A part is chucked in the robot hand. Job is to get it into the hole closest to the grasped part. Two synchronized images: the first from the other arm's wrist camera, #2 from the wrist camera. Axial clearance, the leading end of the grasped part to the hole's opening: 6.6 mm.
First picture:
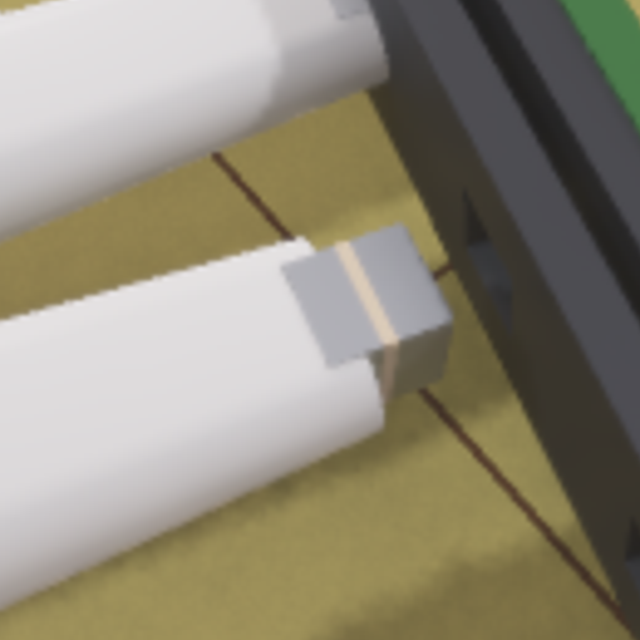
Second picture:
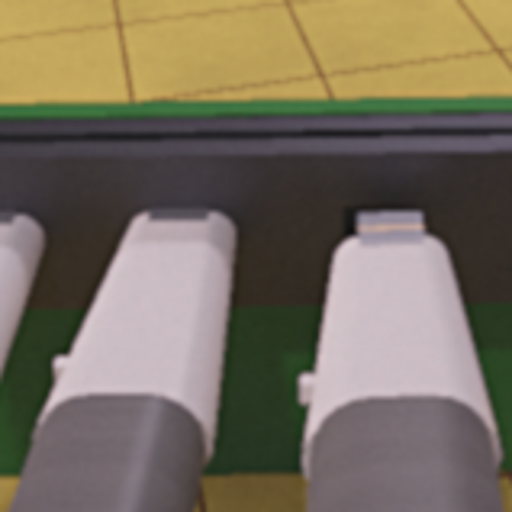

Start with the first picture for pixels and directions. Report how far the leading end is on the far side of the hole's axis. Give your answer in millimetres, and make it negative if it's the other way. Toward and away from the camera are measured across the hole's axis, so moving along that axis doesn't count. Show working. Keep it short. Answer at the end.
The first picture: leading end at (424, 300), hole at (488, 264)
The second picture: leading end at (389, 240), hole at (374, 232)
Let g be the gap along the axis, d the offset away from the first picture's camera, and s the offset downward in the first picture
s ≈ 0.9 mm
In the first picture it looks 5.7 mm out along the axis: 0.98 g + 0.19 d = 5.7
In the second picture it looks 1.0 mm out along the axis: 0.56 g + 0.76 d + 0.34 s = 1.0
Solving: g = 6.6 mm, d = -3.9 mm
=> -3.9

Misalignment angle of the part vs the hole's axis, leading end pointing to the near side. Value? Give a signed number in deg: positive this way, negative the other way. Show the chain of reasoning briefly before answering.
If it were straight, the part would be seen about 81° from end-on
It's seen about 74° from end-on
Its back end leans 81 - 74 = 7° to the near side, so its leading end points to the far side
=> -7
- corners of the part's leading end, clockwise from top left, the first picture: (405, 225), (454, 317), (444, 374), (397, 285)
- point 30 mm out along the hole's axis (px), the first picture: (134, 401)
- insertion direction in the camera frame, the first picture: [0.91, -0.33, 0.23]
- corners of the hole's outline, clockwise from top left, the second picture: (342, 206), (404, 205), (405, 257), (344, 258)
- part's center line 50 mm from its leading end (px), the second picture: (401, 442)
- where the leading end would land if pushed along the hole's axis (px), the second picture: (390, 215)
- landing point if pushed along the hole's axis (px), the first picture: (501, 271)

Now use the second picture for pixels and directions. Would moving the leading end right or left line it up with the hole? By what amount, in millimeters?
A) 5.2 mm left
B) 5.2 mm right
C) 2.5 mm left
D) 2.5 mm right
C

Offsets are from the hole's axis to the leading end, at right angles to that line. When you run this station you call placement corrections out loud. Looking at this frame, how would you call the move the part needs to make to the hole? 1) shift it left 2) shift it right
1

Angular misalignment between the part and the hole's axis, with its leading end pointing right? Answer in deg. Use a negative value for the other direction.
-2
